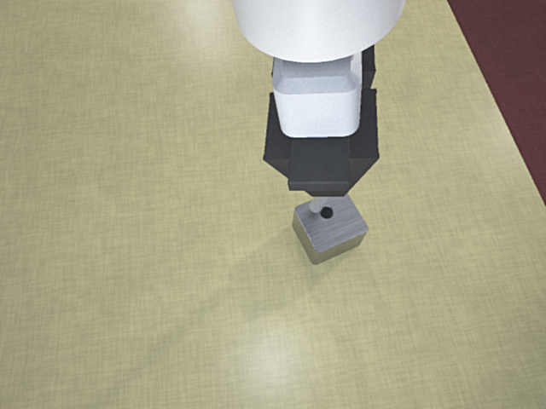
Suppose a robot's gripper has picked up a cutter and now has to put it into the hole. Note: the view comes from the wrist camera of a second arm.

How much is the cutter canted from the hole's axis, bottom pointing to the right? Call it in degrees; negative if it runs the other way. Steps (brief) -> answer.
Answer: Bottom at [315, 207]
10 mm back along its center line: [318, 202]
If it were straight, that would be at [317, 200]
The difference has a component of 1.4 px to the right
At about 1.56 px/mm, that's 1.4 / 1.56 = 0.9 mm
Its tail end leans asin(0.9 / 10) = 5° that way, so its bottom points to the left
Final answer: -5
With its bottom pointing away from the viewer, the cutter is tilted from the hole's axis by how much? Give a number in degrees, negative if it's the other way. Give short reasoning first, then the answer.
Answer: If it were straight, the cutter would be seen about 27° from end-on
It's seen about 20° from end-on
Its tail end leans 27 - 20 = 7° toward the viewer, so its bottom points away from the viewer
Final answer: 7
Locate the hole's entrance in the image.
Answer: [326, 212]
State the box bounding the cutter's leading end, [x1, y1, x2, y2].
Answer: [310, 202, 320, 211]
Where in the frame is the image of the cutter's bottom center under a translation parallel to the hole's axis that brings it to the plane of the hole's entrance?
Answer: [314, 210]
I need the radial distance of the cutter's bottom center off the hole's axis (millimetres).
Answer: 8.1 mm
